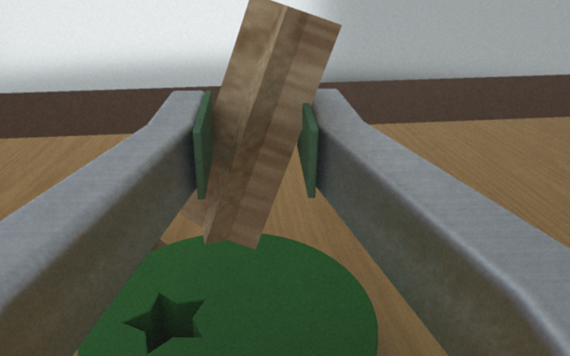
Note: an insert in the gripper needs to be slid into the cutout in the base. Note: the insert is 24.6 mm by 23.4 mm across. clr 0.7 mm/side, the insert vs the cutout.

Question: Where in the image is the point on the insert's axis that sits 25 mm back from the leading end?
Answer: (248, 151)
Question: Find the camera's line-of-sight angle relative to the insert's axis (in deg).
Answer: 61°
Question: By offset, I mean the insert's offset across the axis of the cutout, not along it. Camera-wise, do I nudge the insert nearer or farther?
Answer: farther
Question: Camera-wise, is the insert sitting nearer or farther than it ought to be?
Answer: nearer
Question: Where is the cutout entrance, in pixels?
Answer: (167, 319)
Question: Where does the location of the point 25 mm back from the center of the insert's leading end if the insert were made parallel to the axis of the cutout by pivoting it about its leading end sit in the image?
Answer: (218, 147)
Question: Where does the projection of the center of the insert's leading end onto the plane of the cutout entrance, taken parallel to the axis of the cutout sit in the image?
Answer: (226, 319)
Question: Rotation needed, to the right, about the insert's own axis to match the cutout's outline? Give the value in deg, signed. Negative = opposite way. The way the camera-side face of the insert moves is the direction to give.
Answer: 4
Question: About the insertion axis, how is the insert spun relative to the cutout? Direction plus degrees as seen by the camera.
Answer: CW 4°
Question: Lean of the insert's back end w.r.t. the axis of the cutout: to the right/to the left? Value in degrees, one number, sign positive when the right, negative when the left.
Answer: 20
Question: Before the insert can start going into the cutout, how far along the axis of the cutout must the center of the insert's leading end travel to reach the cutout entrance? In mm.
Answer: 34.3 mm
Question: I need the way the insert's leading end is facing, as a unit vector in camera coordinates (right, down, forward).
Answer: [-0.32, 0.91, 0.27]
